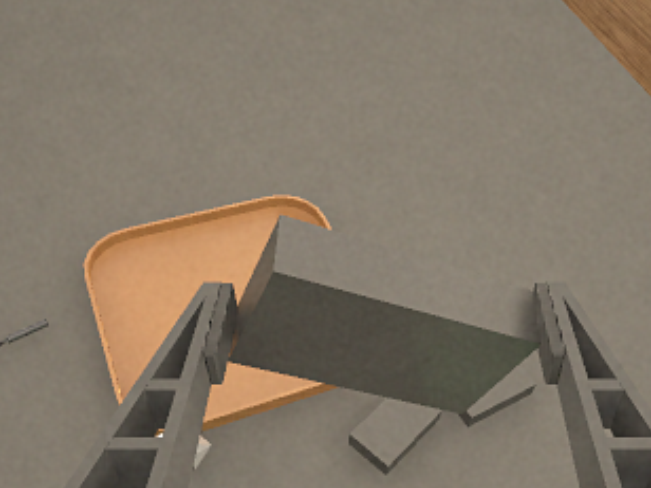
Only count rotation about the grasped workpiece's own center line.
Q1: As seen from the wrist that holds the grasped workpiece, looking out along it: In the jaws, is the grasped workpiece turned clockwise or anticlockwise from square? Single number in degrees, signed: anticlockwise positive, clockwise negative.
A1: -24
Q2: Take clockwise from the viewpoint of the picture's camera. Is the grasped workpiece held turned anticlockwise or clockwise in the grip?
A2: Clockwise
